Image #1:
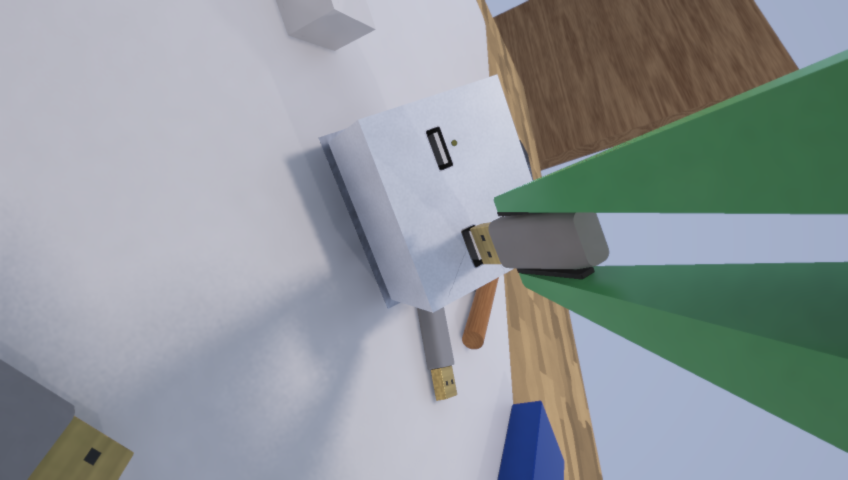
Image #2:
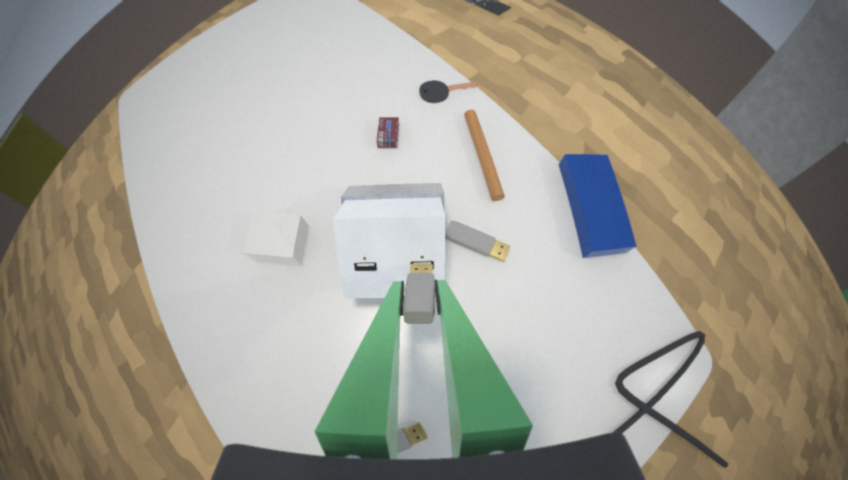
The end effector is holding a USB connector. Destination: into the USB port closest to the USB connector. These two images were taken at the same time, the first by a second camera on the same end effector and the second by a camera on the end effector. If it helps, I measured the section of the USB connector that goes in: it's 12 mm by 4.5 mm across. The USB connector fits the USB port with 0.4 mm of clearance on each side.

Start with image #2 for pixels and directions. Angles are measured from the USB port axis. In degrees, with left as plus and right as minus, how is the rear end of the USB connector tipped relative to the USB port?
+3°
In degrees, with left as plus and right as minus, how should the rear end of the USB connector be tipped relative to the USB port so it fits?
-3°
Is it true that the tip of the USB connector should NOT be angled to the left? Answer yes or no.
no
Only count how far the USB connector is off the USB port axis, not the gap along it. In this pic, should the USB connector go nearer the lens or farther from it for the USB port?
Farther
